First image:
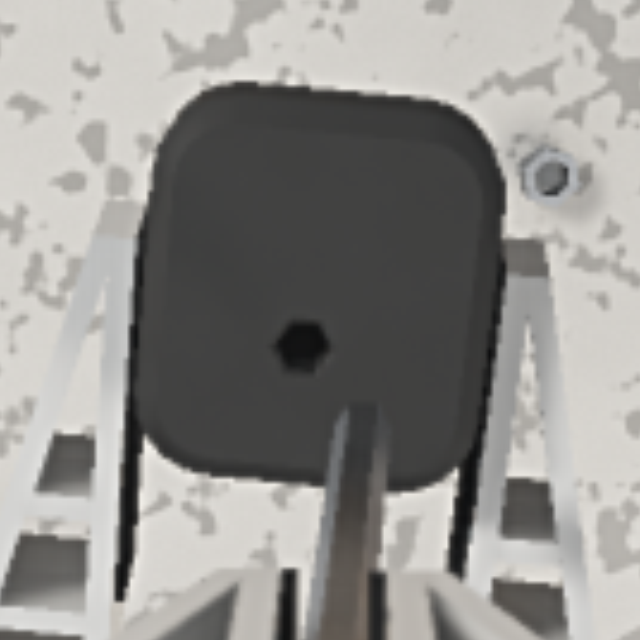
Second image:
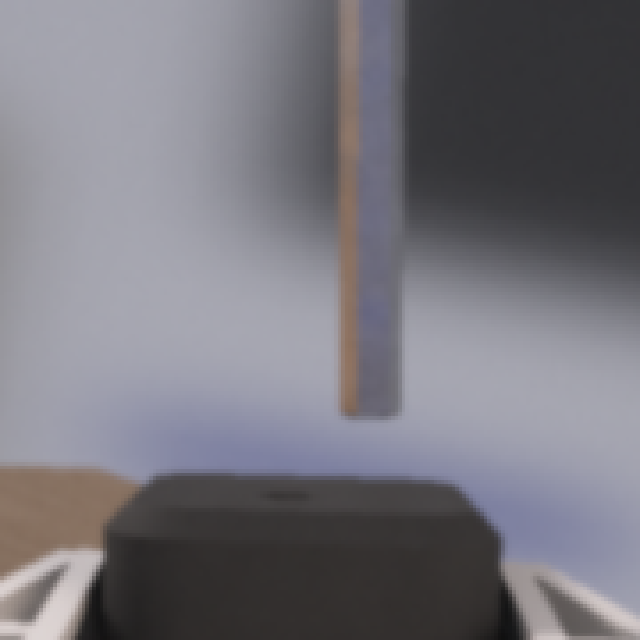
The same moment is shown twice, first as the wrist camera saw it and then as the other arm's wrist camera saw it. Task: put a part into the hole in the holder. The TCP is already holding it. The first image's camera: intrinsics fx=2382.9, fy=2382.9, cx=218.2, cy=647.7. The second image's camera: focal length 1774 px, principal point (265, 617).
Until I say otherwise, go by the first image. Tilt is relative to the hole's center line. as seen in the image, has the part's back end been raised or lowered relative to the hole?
it's been lowered.
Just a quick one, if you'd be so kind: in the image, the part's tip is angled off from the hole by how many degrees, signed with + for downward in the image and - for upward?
-3°
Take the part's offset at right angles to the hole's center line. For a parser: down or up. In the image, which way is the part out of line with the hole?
down
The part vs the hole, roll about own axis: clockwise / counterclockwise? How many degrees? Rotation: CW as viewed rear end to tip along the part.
counterclockwise, 3°
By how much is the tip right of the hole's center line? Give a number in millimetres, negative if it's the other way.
5
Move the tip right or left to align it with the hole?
left
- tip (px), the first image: (363, 425)
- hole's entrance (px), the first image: (303, 347)
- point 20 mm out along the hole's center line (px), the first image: (299, 396)
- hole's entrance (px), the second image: (294, 496)
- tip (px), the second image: (370, 415)
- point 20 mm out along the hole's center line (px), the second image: (301, 249)
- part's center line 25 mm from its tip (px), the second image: (372, 86)
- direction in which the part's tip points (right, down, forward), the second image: [0.01, 0.97, 0.23]
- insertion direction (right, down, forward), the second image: [-0.03, 0.99, 0.17]
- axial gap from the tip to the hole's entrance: 7 mm
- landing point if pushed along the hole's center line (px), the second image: (367, 504)
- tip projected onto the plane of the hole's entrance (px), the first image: (362, 407)
